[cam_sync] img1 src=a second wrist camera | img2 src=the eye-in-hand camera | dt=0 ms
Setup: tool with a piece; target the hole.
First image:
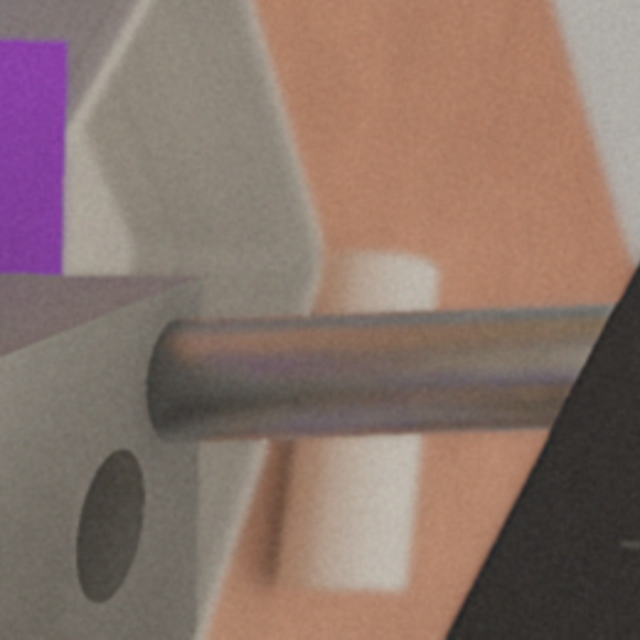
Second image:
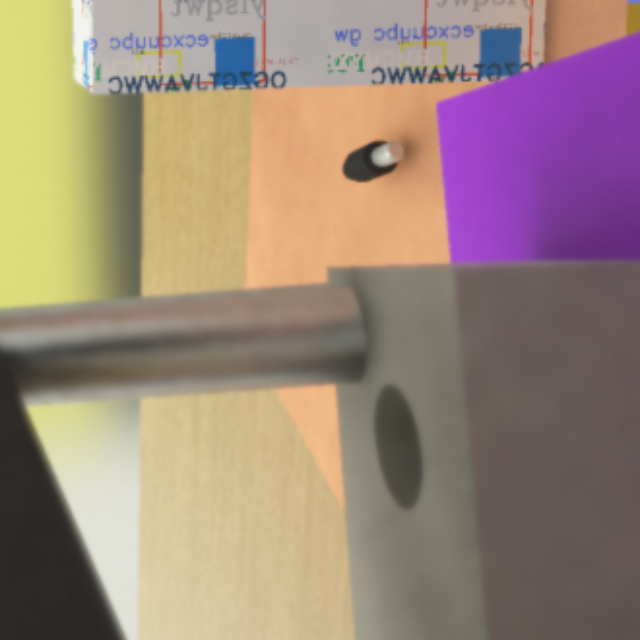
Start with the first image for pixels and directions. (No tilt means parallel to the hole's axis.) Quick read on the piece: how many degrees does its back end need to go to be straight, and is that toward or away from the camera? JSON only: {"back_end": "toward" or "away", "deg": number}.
{"back_end": "away", "deg": 4}
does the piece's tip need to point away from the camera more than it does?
no
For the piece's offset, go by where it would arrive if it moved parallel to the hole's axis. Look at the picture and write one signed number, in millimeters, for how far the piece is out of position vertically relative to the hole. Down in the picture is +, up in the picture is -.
-9.6 mm
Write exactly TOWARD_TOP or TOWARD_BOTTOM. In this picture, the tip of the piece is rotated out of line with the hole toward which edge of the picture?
TOWARD_BOTTOM
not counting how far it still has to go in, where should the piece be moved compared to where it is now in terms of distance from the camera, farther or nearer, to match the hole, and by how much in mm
nearer, 6.1 mm
